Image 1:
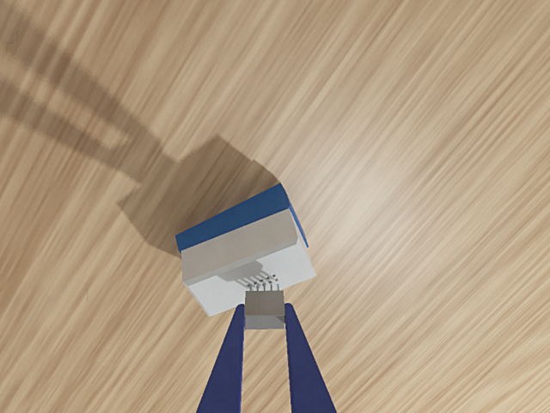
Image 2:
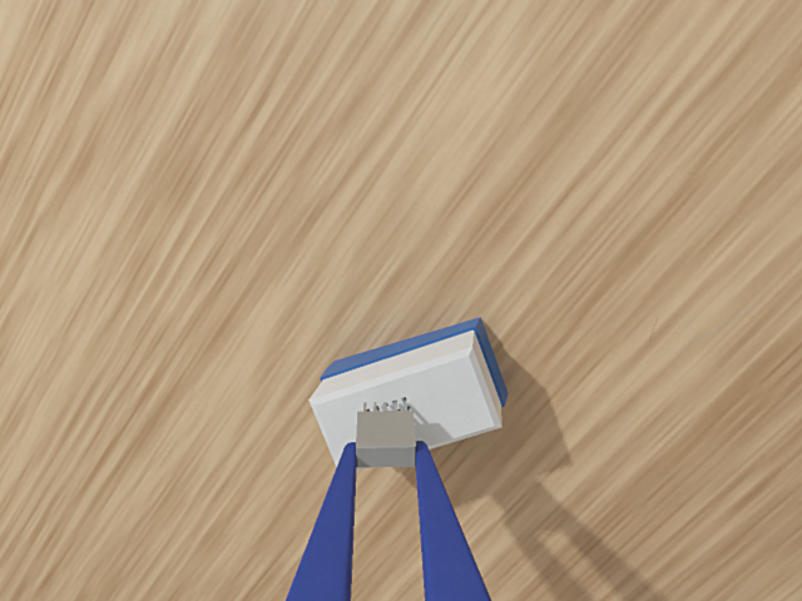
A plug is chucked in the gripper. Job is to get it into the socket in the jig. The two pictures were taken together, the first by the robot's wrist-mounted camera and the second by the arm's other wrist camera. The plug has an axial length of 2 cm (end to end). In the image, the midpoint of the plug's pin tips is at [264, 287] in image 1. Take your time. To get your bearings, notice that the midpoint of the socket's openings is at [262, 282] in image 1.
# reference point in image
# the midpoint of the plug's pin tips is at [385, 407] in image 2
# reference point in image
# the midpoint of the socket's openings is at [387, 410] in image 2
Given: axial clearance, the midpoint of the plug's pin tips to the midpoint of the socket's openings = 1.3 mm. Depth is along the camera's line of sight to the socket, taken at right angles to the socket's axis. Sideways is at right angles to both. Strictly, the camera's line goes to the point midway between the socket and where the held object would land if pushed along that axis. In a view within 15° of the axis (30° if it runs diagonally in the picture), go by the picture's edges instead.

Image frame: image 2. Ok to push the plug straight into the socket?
Not yet. Swing the plug's tail end 12.3 deg left and 9.6 deg closer to the camera, pivoting on its tip. Roll it 21.2 deg counterclockwise, as seen from its tail end. Shift the plug 0.9 mm right and 1.1 mm farther from the camera. Then slide it straight in.
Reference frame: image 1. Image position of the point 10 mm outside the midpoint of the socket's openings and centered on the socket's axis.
[266, 303]
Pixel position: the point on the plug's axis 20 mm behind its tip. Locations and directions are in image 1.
[264, 321]
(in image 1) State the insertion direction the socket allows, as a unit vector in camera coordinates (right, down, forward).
[-0.18, -0.61, 0.77]
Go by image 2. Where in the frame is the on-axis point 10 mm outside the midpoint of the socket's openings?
[382, 424]
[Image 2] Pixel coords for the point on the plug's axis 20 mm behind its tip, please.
[386, 456]
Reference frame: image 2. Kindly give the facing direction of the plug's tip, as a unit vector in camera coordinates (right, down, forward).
[-0.03, -0.43, 0.90]
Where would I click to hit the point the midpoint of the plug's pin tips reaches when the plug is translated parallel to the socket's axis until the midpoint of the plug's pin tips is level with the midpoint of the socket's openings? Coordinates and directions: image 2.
[386, 405]
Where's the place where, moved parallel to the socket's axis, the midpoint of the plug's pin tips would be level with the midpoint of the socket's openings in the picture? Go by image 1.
[263, 285]
